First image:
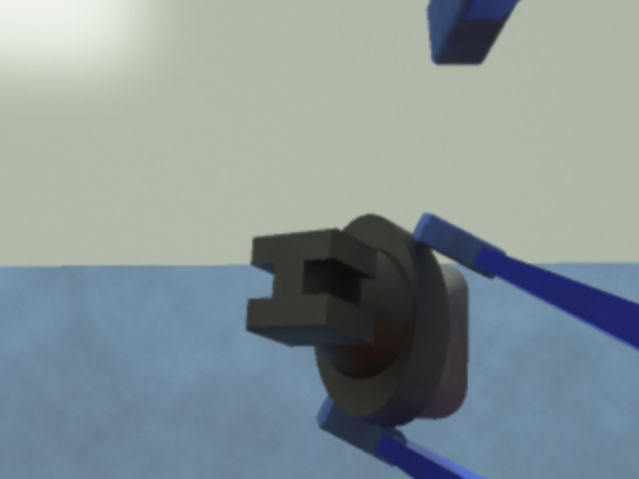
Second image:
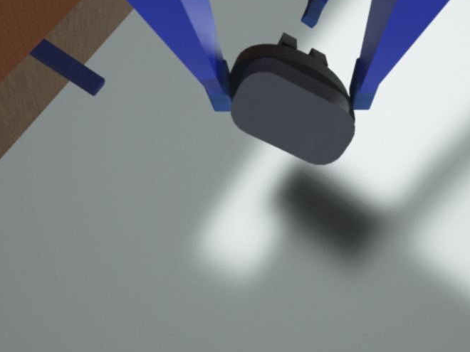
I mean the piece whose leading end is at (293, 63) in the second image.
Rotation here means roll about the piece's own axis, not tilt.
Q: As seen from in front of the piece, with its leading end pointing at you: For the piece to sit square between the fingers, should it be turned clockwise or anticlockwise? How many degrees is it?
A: 29° clockwise
